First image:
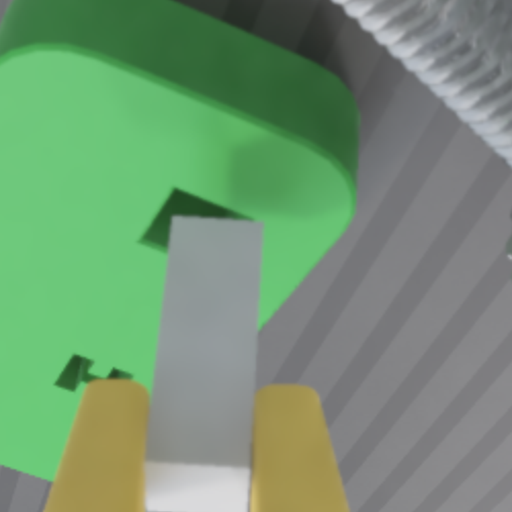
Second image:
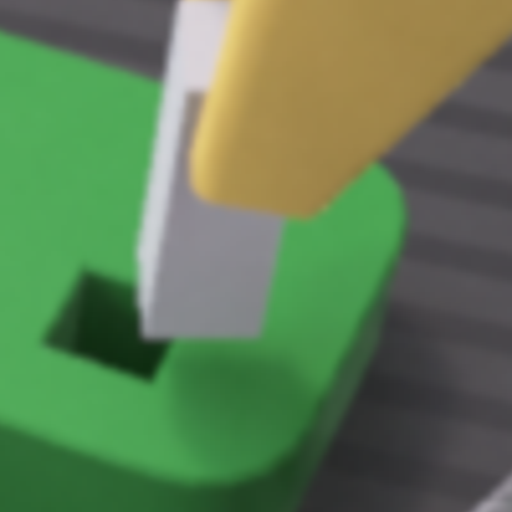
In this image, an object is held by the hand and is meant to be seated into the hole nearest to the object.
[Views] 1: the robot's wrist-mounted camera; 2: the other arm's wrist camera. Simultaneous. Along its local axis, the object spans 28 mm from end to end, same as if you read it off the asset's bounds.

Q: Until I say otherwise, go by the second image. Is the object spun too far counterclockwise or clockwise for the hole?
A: Counterclockwise
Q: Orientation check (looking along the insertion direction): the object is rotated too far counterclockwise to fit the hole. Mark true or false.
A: True
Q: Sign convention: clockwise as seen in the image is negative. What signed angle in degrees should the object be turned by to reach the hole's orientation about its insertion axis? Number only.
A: -24
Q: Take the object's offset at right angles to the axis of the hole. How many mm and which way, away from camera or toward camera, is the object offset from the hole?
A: 1.9 mm toward the camera.
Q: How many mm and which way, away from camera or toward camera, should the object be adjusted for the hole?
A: 1.9 mm away from the camera.
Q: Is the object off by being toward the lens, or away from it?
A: Toward the lens, 1.9 mm.
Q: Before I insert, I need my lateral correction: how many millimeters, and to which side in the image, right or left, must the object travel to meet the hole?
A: 5.7 mm, left
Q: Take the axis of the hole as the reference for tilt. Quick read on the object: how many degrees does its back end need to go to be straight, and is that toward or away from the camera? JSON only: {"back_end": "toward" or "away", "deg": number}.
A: {"back_end": "away", "deg": 3}
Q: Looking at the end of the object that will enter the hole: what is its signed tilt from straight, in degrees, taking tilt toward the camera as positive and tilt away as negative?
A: -3°
